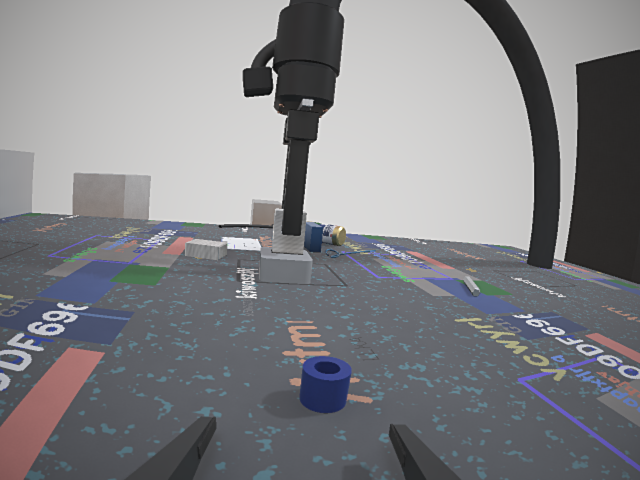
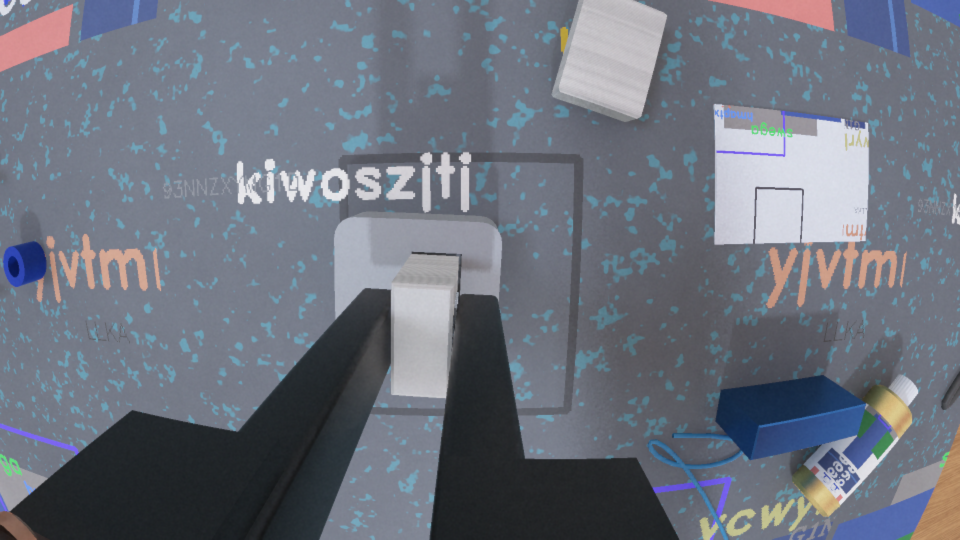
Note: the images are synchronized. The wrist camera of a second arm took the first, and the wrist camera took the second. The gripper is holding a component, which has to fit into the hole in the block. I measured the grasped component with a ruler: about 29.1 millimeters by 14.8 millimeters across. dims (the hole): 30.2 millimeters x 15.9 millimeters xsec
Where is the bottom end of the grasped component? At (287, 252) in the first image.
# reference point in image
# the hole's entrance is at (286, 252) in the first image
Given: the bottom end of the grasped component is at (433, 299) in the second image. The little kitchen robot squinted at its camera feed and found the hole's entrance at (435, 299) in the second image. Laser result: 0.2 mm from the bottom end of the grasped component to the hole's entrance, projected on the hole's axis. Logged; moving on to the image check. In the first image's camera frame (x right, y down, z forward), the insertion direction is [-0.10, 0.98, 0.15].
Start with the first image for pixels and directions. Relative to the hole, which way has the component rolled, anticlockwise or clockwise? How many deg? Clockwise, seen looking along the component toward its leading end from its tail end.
0°

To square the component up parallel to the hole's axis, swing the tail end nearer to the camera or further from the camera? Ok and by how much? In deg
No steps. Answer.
0°
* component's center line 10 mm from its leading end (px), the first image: (287, 242)
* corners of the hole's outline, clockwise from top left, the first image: (271, 249), (301, 251), (303, 255), (271, 252)
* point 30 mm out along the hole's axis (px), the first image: (289, 221)
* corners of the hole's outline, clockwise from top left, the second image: (411, 251), (461, 253), (458, 344), (409, 342)
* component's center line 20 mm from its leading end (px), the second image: (428, 318)
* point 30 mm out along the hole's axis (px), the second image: (426, 329)
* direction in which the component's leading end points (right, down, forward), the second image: [-0.02, -0.20, 0.98]
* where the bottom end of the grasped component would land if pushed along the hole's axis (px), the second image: (433, 299)
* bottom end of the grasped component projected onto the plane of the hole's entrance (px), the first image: (287, 252)

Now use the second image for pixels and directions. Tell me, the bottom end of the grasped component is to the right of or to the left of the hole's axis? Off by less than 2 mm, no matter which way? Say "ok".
ok
